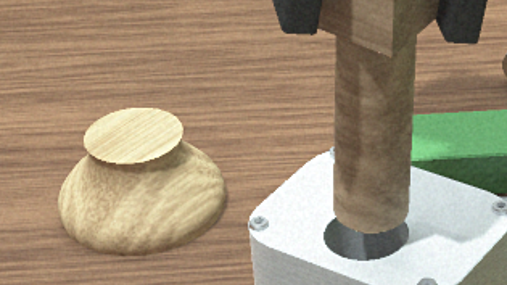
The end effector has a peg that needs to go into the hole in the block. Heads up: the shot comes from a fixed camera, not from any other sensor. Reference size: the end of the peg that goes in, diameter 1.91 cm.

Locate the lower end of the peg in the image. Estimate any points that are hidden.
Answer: (370, 214)
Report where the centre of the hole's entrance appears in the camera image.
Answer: (366, 233)
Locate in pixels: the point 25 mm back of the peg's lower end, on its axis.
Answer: (373, 134)
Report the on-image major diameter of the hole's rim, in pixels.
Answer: 86
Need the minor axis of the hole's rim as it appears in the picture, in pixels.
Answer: 52
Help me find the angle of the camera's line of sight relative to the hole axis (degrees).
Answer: 53
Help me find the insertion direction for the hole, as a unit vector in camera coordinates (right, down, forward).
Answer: [0.05, 0.87, 0.50]
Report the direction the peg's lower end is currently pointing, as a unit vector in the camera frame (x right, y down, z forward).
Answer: [-0.02, 0.84, 0.55]
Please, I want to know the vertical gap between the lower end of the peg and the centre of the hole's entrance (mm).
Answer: 5.9
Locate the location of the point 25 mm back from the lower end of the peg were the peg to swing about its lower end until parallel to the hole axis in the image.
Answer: (365, 131)
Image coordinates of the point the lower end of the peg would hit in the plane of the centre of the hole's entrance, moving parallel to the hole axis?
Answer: (371, 232)
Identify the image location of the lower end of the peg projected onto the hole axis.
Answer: (364, 215)
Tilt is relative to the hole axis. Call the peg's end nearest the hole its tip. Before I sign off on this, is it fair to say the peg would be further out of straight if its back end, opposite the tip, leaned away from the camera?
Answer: No
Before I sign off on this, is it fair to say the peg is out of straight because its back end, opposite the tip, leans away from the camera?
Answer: No
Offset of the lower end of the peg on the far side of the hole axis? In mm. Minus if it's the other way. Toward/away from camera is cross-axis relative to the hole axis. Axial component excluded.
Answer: +0.3
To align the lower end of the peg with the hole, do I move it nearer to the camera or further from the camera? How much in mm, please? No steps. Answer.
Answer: 0.3 mm nearer
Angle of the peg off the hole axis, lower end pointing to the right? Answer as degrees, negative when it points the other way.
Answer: -4
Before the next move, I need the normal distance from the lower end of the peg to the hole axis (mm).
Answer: 1.5
